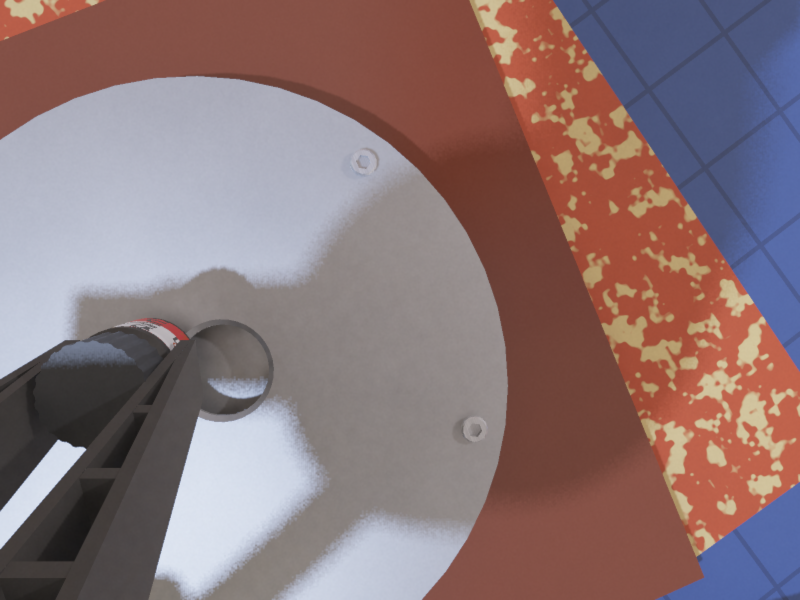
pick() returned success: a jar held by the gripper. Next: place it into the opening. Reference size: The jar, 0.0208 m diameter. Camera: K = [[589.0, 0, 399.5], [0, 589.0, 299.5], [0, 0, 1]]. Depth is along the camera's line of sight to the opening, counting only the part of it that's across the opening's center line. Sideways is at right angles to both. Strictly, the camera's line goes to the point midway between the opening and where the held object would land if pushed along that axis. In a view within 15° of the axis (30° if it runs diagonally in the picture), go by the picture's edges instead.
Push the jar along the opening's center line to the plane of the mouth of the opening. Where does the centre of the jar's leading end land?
(155, 360)
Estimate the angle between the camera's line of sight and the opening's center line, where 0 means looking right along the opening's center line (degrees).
16
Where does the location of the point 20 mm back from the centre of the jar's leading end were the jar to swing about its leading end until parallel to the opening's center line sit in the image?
(117, 372)
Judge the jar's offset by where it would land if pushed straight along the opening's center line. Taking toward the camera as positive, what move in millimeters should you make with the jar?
13.4 mm
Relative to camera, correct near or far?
Near
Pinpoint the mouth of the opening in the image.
(221, 370)
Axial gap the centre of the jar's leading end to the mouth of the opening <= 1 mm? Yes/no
Yes
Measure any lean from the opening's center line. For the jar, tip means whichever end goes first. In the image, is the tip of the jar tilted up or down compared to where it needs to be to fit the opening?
up
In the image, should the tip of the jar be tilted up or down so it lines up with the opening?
down
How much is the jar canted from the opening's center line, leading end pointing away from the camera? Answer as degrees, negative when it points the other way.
0
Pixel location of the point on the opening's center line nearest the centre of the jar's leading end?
(220, 371)
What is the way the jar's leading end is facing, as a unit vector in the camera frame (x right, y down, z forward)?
[-0.08, -0.08, 0.99]
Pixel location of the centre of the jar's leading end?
(154, 360)
